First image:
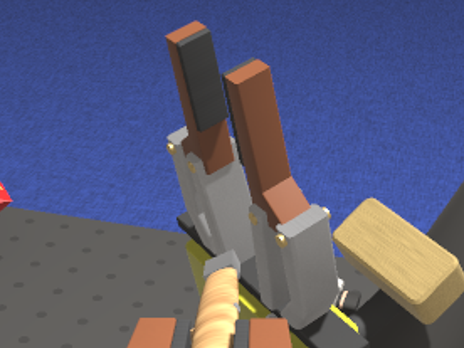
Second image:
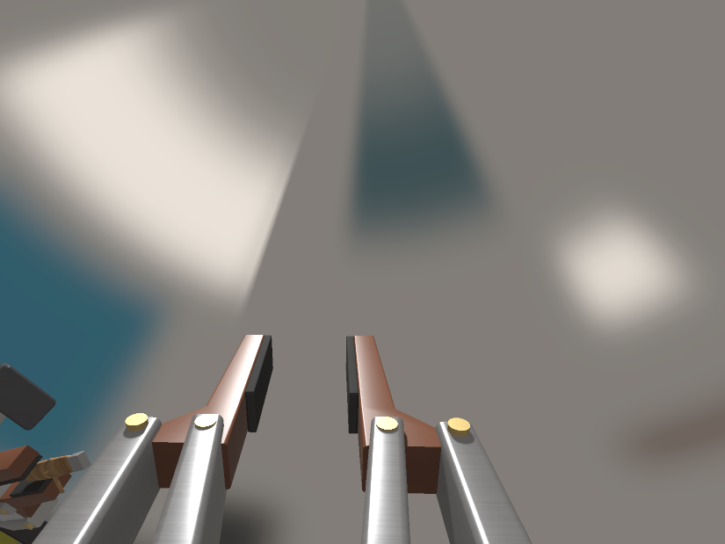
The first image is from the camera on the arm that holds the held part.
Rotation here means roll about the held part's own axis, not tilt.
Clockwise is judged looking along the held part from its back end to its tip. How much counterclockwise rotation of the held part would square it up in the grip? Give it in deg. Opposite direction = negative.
-25
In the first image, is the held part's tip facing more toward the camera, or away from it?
away
